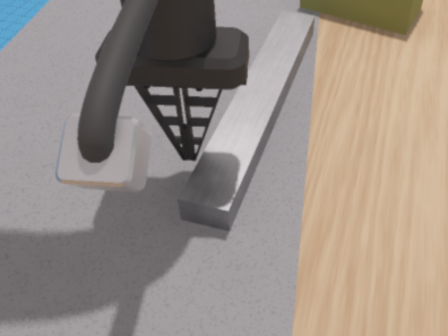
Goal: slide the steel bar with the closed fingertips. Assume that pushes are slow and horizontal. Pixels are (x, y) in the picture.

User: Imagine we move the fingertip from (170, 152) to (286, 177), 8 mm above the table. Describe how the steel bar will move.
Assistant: It slides, and turns counterclockwise by about 25° (seen from above).
